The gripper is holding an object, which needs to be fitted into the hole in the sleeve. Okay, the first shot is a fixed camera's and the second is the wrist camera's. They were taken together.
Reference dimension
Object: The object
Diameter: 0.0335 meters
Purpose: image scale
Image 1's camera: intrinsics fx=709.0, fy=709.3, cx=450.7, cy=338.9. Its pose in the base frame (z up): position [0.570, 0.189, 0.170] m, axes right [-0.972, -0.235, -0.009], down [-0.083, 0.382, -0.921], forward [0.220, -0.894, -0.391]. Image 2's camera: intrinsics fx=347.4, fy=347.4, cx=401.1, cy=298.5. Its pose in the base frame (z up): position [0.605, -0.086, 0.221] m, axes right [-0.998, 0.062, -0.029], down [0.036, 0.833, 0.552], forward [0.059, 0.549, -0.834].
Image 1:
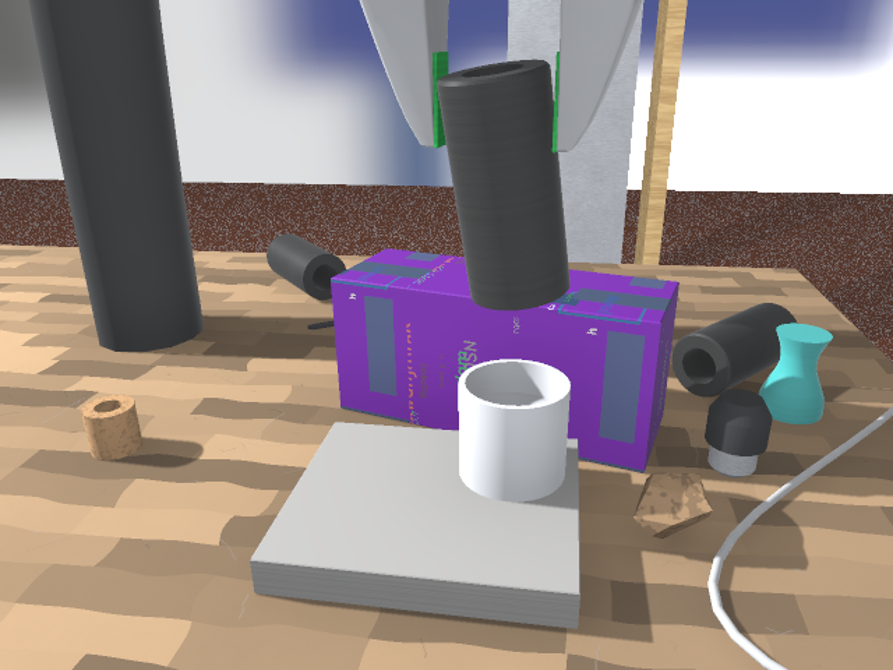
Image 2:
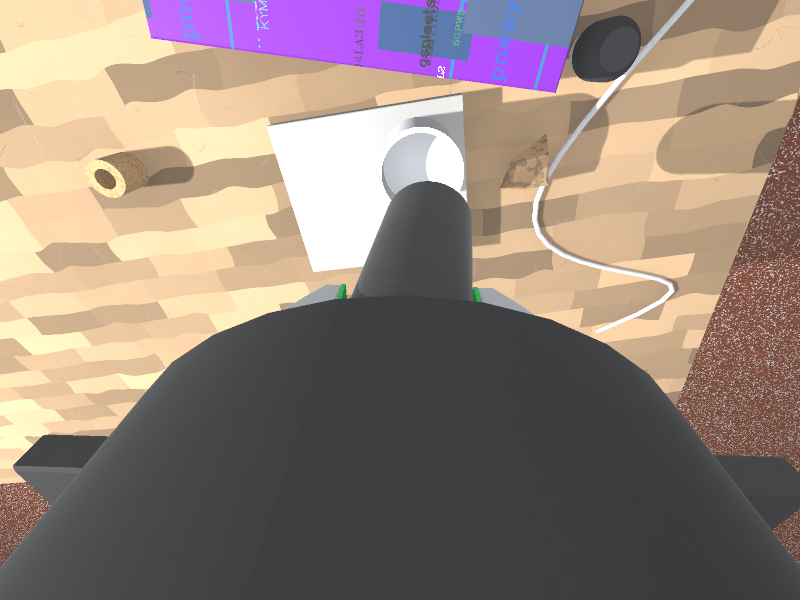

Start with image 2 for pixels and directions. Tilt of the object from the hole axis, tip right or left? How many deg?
8° right

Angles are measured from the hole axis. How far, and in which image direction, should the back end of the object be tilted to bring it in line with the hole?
8° to the right

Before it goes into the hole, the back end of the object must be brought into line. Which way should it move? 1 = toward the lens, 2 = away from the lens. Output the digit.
1

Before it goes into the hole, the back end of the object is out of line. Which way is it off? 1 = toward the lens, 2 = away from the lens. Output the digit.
2

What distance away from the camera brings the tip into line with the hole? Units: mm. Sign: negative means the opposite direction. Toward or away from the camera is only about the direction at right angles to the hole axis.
-8.6

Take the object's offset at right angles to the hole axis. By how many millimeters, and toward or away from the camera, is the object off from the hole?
8.6 mm away from the camera.
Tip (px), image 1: (519, 288)
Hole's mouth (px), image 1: (514, 382)
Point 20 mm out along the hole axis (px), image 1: (515, 332)
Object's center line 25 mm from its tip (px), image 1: (510, 217)
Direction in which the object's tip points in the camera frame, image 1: [0.16, 0.88, 0.45]
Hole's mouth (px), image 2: (420, 175)
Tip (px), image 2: (428, 223)
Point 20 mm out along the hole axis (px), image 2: (420, 187)
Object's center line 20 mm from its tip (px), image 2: (422, 250)
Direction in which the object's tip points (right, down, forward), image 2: [0.15, -0.64, 0.76]
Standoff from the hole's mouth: 39.5 mm
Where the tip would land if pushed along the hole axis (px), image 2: (425, 193)
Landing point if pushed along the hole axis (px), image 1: (516, 393)
